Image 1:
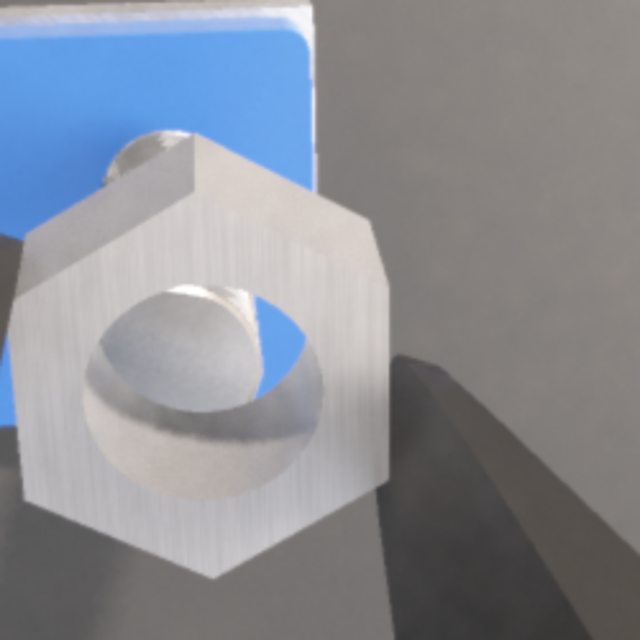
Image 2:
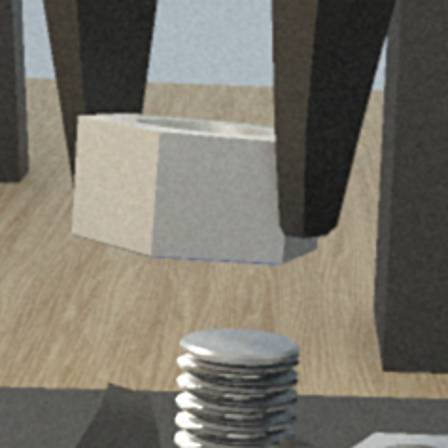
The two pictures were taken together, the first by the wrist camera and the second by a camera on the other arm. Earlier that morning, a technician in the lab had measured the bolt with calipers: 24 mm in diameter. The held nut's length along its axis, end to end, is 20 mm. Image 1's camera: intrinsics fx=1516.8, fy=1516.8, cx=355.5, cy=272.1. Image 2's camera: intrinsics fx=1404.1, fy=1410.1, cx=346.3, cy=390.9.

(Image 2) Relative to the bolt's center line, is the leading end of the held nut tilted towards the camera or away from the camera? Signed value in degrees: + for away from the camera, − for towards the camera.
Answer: -1

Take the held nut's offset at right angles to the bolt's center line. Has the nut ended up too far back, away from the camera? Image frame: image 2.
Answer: No

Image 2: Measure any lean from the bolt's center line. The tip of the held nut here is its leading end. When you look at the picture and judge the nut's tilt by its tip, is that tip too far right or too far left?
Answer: The tip is too far left.

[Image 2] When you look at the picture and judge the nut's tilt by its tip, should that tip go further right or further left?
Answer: The tip should go further right.
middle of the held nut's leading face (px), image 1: (203, 316)
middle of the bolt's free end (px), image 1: (174, 368)
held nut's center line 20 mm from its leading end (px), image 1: (204, 394)
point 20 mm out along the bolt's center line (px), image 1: (175, 437)
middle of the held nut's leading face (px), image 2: (197, 243)
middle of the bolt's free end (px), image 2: (240, 341)
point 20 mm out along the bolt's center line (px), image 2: (245, 237)
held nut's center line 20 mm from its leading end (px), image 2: (206, 129)
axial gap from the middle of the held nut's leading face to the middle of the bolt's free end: 20.6 mm
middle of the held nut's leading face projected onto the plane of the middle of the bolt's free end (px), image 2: (192, 355)
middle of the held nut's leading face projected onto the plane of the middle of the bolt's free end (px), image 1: (198, 255)

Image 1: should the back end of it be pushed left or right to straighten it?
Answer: right

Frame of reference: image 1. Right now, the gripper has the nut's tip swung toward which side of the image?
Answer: Right
